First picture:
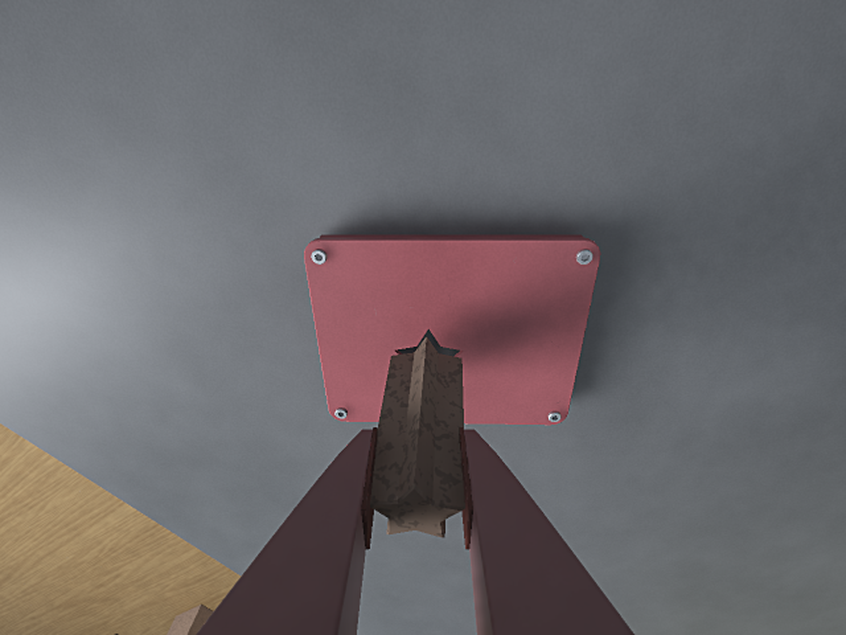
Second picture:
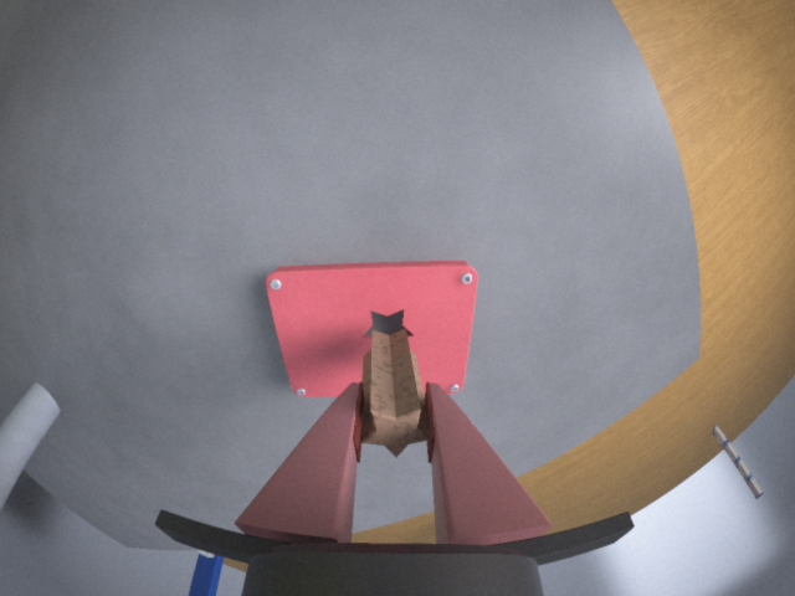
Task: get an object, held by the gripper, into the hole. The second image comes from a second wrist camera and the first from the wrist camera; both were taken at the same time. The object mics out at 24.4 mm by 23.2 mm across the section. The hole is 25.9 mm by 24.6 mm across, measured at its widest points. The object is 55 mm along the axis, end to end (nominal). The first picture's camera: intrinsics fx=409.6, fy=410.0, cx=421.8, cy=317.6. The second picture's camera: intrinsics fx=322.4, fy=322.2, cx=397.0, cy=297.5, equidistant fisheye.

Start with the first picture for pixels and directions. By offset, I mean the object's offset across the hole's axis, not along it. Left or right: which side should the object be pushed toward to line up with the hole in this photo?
right
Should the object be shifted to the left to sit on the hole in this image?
No
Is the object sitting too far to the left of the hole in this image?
Yes
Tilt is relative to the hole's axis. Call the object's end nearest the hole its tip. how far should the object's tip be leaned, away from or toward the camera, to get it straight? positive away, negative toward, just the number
+6.7°
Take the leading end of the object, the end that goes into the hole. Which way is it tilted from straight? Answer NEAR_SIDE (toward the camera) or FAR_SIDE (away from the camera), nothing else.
NEAR_SIDE
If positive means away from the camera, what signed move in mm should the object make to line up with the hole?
+4.3 mm
